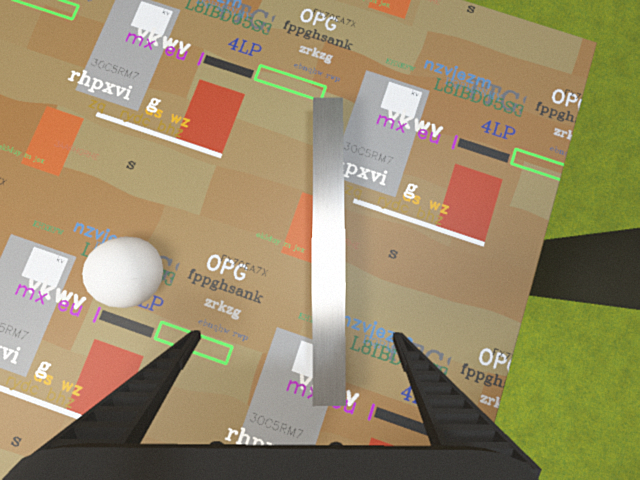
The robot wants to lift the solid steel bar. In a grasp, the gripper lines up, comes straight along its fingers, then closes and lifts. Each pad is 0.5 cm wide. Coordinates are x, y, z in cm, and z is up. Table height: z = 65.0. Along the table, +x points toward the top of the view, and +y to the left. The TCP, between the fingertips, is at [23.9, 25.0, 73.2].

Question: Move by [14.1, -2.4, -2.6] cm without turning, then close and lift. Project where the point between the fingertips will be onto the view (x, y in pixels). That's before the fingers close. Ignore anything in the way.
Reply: [336, 117]

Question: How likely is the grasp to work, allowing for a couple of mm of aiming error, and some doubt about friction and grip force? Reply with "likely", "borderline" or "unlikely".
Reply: unlikely
